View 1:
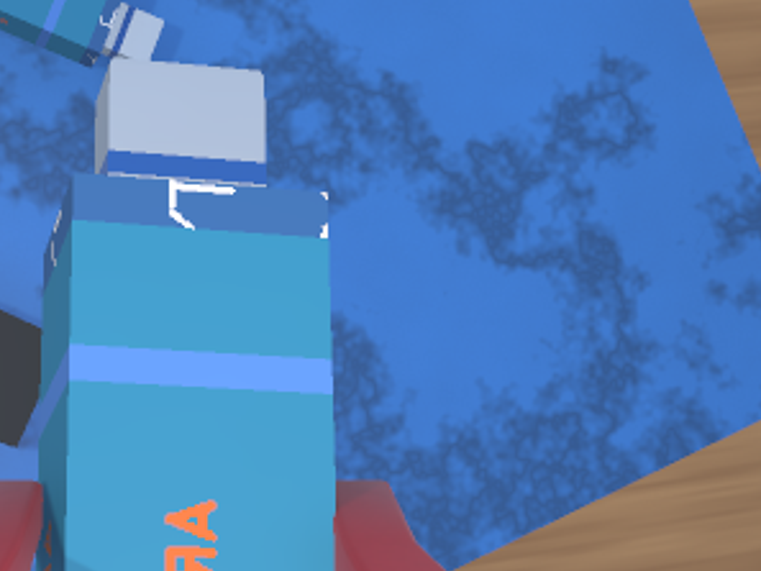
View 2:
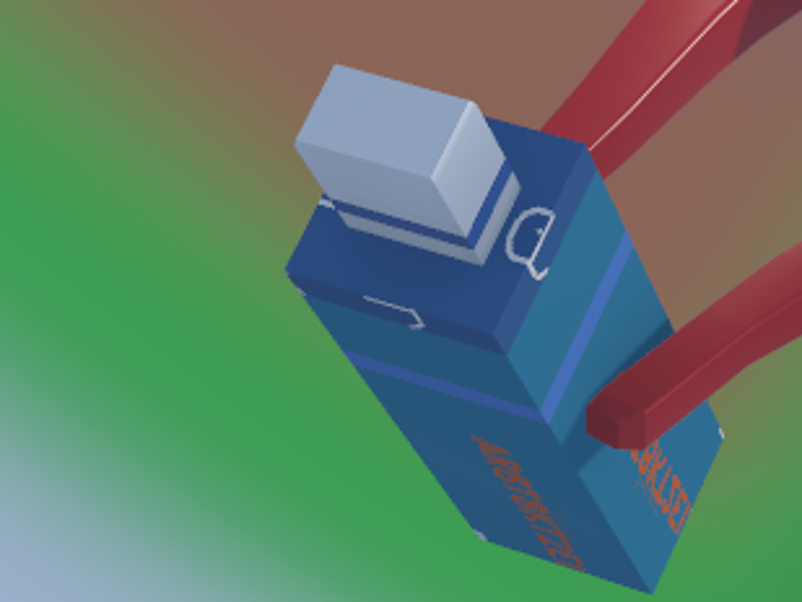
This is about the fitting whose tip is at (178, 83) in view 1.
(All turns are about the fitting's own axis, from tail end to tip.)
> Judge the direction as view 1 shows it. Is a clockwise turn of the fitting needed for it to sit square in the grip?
no
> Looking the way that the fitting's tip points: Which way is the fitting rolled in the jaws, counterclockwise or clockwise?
clockwise
